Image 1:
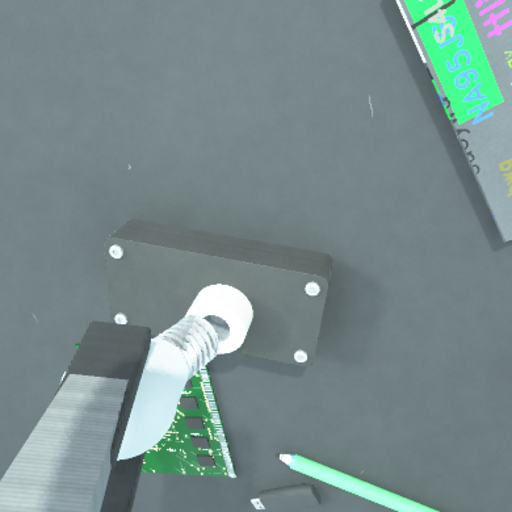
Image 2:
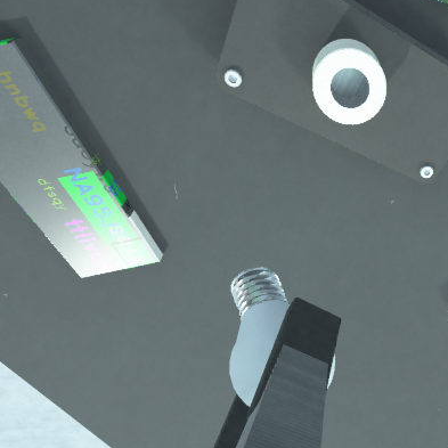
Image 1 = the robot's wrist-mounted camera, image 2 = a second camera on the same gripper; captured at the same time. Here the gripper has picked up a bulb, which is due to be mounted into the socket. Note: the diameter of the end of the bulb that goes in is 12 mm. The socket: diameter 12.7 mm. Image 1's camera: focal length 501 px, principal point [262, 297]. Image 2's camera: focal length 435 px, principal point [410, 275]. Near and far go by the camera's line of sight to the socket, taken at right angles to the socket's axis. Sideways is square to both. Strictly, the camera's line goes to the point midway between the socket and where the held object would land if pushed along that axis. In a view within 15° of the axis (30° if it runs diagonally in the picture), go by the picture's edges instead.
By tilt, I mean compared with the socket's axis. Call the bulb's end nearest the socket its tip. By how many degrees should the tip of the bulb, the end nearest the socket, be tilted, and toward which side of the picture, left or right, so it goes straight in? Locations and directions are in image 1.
19° to the left

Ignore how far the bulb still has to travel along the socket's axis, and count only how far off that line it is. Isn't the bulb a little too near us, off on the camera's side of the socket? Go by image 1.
Yes

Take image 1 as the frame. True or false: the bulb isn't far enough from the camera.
True
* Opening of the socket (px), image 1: [214, 329]
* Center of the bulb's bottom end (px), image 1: [201, 336]
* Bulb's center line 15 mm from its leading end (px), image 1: [157, 370]
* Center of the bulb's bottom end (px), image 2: [254, 282]
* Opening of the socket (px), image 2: [350, 88]
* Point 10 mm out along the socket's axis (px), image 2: [352, 98]
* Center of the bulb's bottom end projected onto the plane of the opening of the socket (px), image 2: [270, 178]
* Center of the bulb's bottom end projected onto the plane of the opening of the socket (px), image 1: [254, 235]

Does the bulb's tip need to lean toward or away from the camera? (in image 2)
It needs to lean away from the camera.
